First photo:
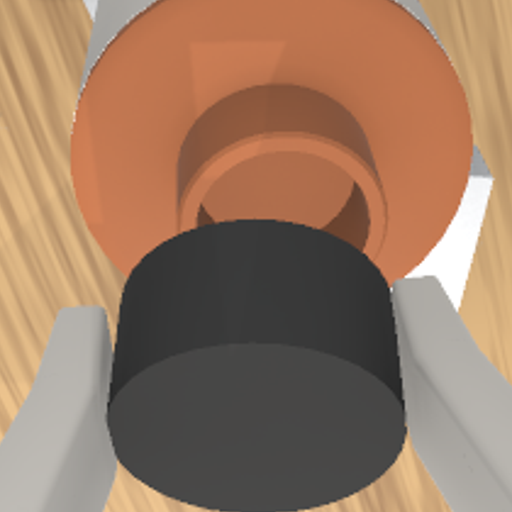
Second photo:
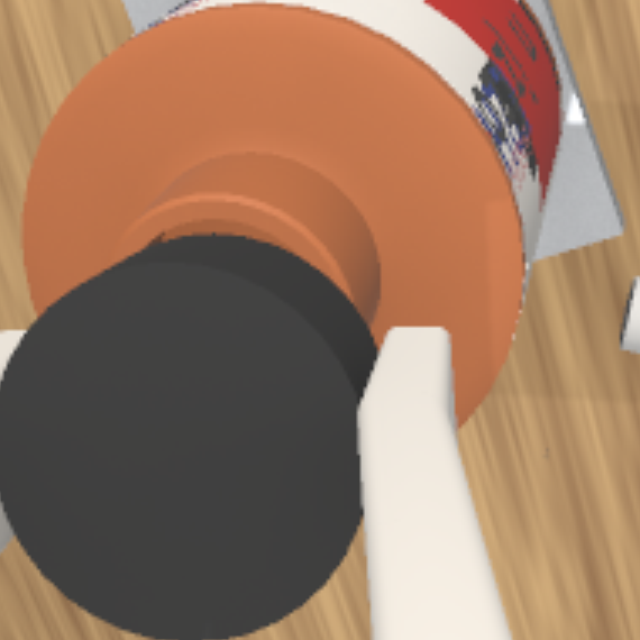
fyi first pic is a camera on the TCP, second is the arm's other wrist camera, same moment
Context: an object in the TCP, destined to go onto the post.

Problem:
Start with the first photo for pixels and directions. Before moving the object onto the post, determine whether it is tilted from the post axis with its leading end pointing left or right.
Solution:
Right

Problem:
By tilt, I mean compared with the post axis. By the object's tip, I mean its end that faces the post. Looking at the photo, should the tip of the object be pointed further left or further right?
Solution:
It should be pointed further left.

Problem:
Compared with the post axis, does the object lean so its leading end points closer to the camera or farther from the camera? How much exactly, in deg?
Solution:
Closer, 12 deg

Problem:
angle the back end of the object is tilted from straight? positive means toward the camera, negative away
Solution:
-12°
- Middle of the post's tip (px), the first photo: (283, 227)
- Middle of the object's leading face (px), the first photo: (256, 315)
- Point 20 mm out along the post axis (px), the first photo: (294, 300)
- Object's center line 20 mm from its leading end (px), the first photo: (256, 428)
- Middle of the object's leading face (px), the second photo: (218, 406)
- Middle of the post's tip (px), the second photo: (223, 325)
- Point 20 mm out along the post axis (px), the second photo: (177, 393)
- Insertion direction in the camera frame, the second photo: [0.00, -0.43, 0.90]
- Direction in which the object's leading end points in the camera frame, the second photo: [-0.08, -0.23, 0.97]
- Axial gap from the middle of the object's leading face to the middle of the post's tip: 23.0 mm
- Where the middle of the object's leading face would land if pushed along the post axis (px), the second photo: (266, 326)
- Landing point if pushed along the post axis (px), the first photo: (248, 229)
